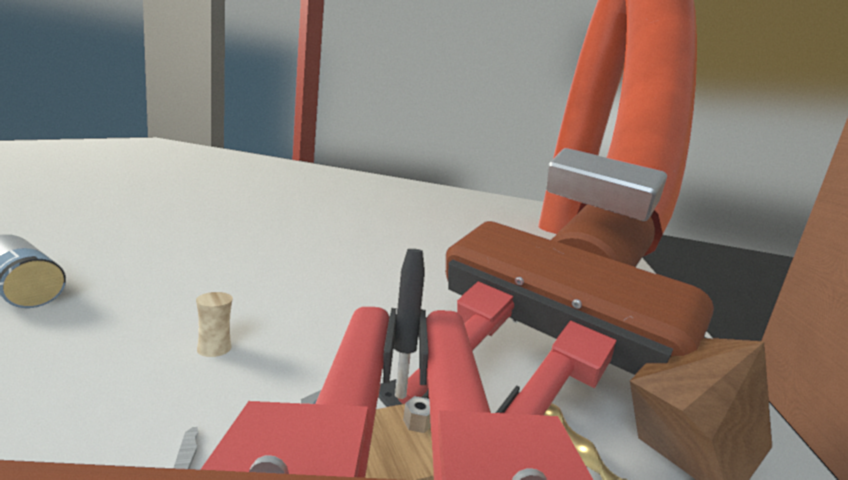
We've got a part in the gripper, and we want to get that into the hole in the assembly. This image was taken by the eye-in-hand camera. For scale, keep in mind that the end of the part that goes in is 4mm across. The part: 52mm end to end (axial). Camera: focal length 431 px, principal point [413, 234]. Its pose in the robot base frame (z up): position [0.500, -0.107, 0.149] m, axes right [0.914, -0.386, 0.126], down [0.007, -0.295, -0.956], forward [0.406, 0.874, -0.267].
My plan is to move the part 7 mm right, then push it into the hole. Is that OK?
No. Swing the part's rear end 2° right and 6° towards the camera, pivoting on its bottom. Then make that move, and guide it straight in.
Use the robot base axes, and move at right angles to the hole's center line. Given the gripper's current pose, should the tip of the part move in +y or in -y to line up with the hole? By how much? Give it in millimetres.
-y, 4 mm
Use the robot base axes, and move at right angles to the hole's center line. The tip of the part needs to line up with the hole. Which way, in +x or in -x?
+x
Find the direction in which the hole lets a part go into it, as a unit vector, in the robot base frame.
[0.00, 0.00, -1.00]
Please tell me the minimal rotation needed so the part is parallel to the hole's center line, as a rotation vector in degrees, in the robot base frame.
[6, -1, 0]
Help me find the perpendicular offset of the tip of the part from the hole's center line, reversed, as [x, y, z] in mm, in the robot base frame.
[6.2, -3.8, 0.0]
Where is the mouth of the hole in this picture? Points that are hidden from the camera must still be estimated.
[420, 405]
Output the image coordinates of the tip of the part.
[400, 396]
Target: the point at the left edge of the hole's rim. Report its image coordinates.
[414, 404]
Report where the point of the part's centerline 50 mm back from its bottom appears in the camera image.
[414, 257]
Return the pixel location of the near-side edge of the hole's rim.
[419, 410]
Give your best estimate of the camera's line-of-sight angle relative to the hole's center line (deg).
53°
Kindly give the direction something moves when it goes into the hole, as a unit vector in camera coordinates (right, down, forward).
[-0.13, 0.96, 0.27]
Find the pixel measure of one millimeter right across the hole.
2.9
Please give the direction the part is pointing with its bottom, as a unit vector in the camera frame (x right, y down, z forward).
[-0.10, 0.98, 0.17]
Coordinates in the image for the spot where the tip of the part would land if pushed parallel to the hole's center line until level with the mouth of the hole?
[400, 401]
